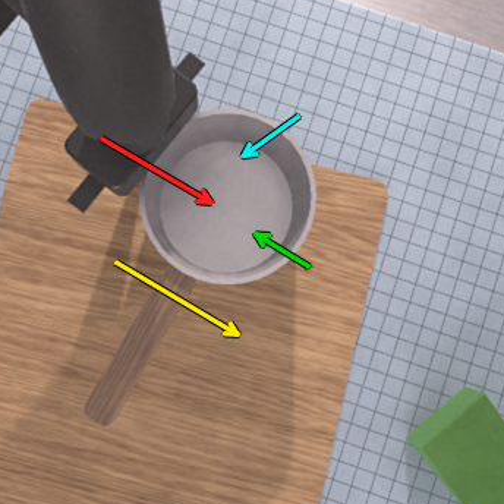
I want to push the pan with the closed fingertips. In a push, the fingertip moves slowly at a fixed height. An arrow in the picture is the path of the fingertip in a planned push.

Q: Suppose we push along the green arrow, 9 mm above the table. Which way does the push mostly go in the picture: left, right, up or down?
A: left

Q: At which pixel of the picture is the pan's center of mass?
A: [221, 211]

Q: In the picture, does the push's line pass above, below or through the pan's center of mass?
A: Through it

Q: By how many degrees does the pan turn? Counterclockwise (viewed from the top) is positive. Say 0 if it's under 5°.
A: 0
